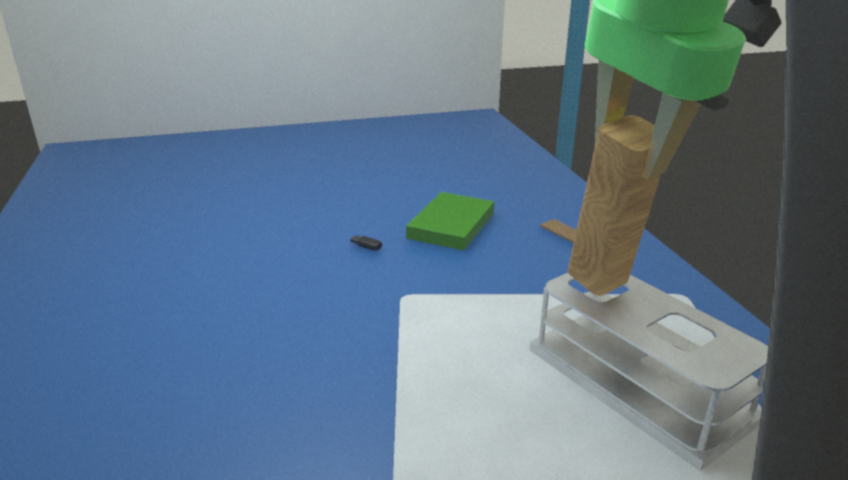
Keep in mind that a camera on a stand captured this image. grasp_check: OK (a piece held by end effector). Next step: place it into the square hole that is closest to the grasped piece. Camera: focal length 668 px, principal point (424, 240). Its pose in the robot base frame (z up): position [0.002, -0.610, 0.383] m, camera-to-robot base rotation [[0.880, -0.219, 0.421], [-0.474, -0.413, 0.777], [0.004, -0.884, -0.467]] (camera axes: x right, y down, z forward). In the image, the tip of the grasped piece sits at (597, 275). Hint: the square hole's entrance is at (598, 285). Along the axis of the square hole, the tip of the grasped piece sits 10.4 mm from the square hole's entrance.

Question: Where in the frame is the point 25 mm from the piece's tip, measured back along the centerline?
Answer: (603, 253)
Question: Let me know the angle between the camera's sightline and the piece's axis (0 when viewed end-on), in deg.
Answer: 50
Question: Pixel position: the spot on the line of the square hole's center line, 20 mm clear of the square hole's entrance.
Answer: (601, 265)
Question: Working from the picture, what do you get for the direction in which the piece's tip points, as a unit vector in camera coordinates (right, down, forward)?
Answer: [-0.03, 0.77, 0.64]
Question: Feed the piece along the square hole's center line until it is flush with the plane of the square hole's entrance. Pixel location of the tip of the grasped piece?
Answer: (596, 285)
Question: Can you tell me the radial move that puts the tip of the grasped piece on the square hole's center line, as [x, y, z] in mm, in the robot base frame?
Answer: [1.6, -0.8, 0.0]
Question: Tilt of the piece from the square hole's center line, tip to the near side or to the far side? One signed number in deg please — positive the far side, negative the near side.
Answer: 11
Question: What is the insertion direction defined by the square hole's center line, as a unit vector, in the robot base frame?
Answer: [0.00, 0.00, -1.00]
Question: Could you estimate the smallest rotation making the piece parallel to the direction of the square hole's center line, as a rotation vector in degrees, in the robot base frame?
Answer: [-11, 4, 0]
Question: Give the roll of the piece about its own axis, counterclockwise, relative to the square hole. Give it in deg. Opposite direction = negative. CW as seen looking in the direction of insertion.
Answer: -2
